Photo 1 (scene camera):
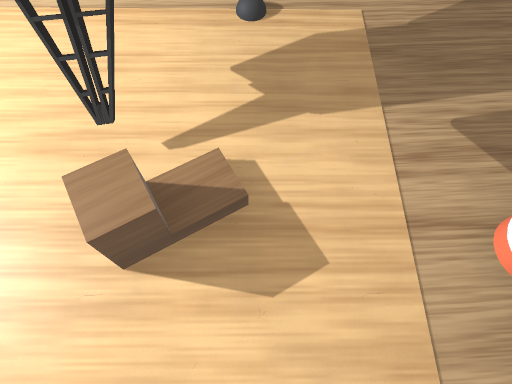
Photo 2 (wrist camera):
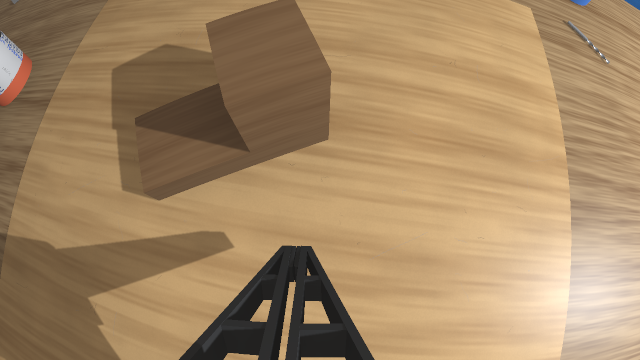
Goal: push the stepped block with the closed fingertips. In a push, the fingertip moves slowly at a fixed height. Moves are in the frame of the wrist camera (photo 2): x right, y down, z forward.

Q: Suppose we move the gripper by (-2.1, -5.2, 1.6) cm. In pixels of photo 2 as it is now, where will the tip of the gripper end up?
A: (252, 128)

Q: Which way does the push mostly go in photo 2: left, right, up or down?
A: up

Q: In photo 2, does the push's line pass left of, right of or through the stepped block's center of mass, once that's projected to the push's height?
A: Through it

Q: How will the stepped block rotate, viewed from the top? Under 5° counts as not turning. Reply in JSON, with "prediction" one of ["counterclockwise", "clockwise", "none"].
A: {"prediction": "none"}

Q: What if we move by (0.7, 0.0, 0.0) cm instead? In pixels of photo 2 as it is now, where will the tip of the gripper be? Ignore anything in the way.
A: (314, 254)

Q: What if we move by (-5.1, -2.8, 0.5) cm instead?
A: (179, 182)

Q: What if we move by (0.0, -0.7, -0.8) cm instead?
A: (295, 240)

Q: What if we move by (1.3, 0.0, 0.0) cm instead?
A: (331, 254)

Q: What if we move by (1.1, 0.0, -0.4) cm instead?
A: (325, 256)
